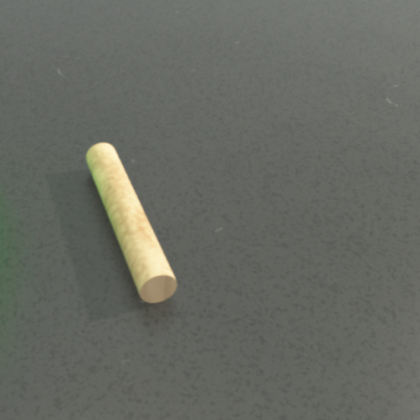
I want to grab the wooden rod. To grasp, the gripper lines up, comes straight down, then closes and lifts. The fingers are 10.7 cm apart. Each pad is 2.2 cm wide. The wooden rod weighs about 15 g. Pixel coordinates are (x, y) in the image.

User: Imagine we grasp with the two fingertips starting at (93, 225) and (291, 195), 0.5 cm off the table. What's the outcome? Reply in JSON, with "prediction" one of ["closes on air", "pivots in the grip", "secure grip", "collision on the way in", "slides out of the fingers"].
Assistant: {"prediction": "secure grip"}
